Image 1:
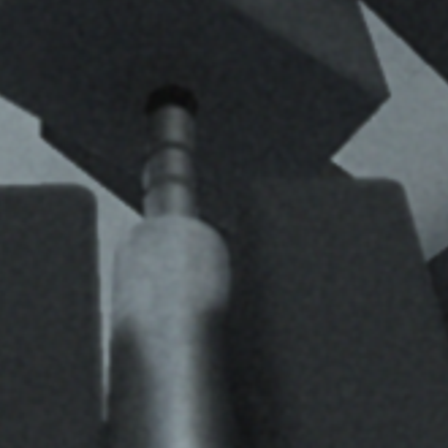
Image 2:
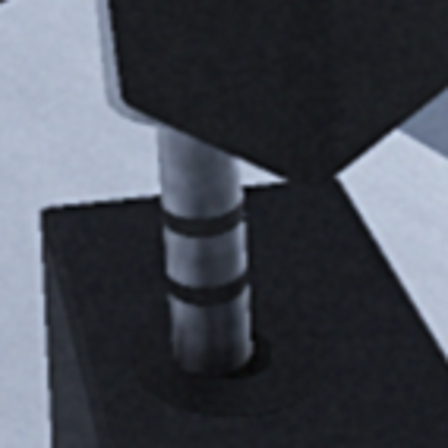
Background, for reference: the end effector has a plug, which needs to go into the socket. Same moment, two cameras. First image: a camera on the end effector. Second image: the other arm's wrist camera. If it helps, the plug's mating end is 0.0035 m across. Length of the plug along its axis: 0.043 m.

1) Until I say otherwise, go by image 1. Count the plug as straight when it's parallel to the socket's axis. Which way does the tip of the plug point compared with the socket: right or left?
Right
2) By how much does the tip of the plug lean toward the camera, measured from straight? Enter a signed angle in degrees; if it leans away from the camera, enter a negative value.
2°
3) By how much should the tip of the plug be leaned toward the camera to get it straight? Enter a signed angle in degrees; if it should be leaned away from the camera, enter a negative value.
-2°
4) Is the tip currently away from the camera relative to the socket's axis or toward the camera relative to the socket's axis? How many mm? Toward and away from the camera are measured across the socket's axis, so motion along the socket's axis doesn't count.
Away, 1.2 mm
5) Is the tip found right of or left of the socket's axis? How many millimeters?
Left, 0.1 mm
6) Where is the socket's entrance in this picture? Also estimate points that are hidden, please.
[170, 106]
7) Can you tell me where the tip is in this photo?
[170, 122]
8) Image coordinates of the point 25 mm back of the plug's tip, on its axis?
[170, 400]
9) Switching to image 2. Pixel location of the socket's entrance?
[230, 353]
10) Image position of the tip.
[212, 361]
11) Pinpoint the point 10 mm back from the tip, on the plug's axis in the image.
[200, 171]
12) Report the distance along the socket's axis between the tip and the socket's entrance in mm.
0.2 mm
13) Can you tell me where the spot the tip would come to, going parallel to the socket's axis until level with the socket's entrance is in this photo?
[212, 365]
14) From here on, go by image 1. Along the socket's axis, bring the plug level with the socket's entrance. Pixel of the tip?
[170, 120]
